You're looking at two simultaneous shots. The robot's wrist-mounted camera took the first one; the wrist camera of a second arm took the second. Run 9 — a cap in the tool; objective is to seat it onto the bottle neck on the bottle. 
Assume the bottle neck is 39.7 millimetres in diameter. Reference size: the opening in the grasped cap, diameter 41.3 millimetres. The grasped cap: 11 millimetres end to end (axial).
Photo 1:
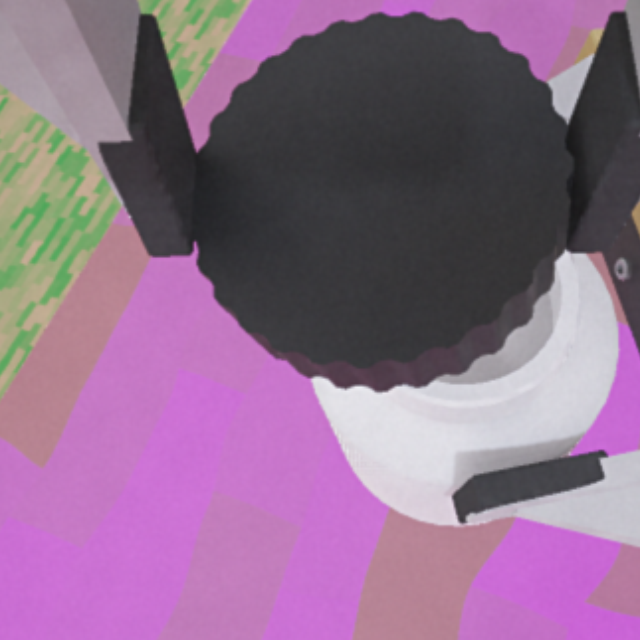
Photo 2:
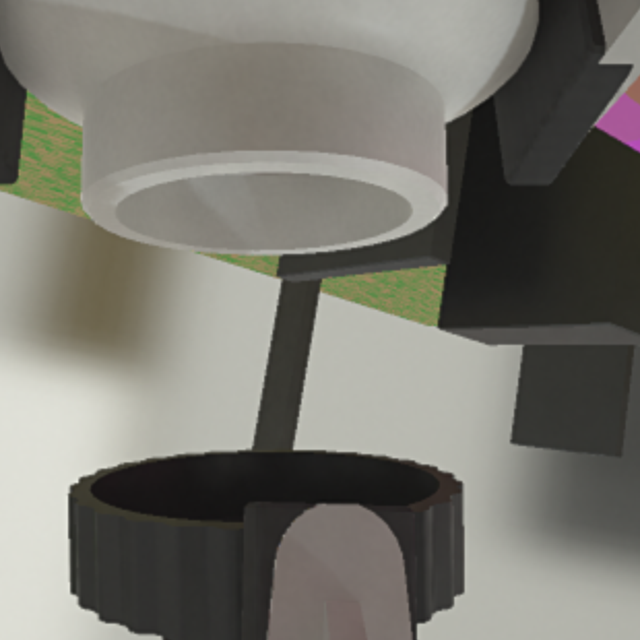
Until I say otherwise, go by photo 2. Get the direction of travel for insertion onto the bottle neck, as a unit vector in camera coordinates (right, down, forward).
[0.00, -0.99, 0.12]
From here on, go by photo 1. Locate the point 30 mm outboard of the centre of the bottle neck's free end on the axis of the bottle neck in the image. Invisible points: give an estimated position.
(470, 193)
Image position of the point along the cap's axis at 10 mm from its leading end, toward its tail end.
(371, 183)
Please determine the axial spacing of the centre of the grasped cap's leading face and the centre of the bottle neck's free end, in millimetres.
29.3
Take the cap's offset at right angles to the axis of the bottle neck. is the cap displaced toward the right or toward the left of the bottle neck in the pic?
toward the left
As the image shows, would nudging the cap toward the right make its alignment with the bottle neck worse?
No
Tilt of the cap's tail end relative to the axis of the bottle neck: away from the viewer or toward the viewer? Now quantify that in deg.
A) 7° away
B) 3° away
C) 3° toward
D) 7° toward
C
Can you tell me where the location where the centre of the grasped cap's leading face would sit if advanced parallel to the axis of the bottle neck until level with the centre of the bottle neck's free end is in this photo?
(397, 312)
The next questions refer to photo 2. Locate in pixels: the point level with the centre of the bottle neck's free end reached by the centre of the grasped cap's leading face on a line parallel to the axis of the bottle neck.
(263, 241)
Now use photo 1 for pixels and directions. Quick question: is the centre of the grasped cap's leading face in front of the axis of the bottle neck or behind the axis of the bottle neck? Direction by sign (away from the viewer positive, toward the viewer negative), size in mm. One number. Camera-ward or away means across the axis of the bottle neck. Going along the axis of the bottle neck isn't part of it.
-3.3
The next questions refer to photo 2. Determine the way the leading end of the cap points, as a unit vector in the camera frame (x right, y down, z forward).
[-0.02, -1.00, -0.01]
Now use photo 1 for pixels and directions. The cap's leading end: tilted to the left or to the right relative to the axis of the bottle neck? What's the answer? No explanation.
Right
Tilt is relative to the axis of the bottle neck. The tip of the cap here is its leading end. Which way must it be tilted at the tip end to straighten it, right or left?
left
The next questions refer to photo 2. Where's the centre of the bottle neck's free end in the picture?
(262, 218)
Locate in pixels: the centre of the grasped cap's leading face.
(263, 479)
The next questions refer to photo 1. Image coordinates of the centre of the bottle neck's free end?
(462, 292)
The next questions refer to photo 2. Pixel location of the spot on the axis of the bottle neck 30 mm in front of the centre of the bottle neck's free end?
(262, 493)
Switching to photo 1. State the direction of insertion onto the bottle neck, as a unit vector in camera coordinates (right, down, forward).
[0.09, 0.31, 0.95]
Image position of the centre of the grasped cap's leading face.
(386, 221)
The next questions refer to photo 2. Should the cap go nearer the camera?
Yes
